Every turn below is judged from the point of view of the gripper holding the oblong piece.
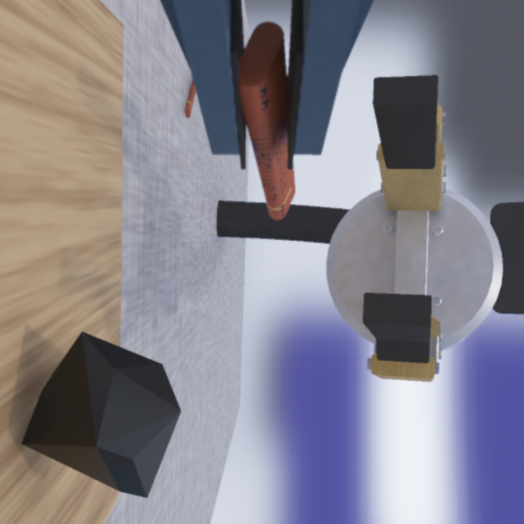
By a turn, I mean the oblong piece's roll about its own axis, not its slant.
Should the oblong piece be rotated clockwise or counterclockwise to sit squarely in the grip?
Counterclockwise
